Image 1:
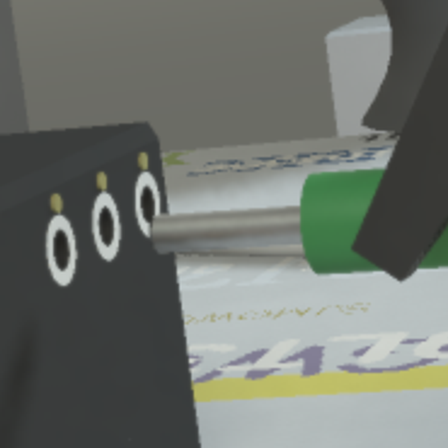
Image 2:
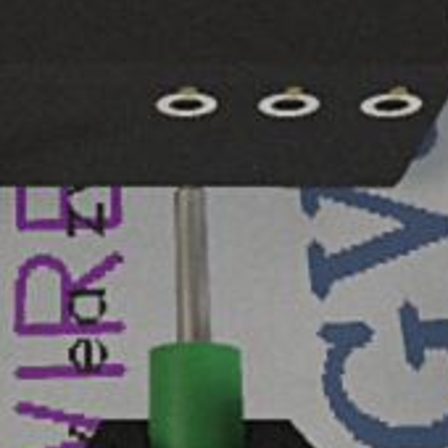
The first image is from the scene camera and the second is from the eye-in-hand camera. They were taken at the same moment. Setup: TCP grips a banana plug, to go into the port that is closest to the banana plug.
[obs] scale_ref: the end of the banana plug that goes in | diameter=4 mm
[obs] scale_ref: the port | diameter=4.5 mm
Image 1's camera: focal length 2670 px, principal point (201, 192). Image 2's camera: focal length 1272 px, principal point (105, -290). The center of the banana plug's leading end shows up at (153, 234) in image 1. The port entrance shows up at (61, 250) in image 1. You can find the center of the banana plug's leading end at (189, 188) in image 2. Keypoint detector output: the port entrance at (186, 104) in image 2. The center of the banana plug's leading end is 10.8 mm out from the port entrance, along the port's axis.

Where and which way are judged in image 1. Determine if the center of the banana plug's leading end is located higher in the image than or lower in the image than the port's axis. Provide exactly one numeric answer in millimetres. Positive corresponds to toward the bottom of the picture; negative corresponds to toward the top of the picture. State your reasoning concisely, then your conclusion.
Tip at (153, 234), port at (61, 250)
Gap along the axis ≈ 10.8 mm
Pushed straight in, it lands at (59, 241)
Its miss has a component of 9.0 px toward the top of the picture
Scale that way ≈ 9.42 px/mm
Offset = 9.0 / 9.42 = 1.0 mm
Answer: -1.0

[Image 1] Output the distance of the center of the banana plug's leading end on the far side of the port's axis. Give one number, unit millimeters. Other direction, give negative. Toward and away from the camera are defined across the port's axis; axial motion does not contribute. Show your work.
Image 1: tip at (153, 234), port at (61, 250)
Image 2: tip at (189, 188), port at (186, 104)
Let g be the gap along the axis, d the offset away from image 1's camera, and s the offset downward in image 1
s ≈ -1.0 mm
In image 1 it looks 9.8 mm out along the axis: 0.92 g + 0.4 d = 9.8
In image 2 it looks 0.0 mm across the axis (right is positive): 0.97 d - 0.23 s = 0.0
Solving: g = 10.8 mm, d = -0.2 mm
Answer: -0.2
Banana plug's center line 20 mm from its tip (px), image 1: (335, 222)
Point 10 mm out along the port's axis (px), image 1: (148, 243)
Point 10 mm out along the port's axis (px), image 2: (189, 184)
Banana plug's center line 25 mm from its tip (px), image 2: (196, 422)
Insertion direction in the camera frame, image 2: [0.00, -0.79, 0.61]
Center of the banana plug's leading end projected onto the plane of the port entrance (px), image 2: (186, 101)
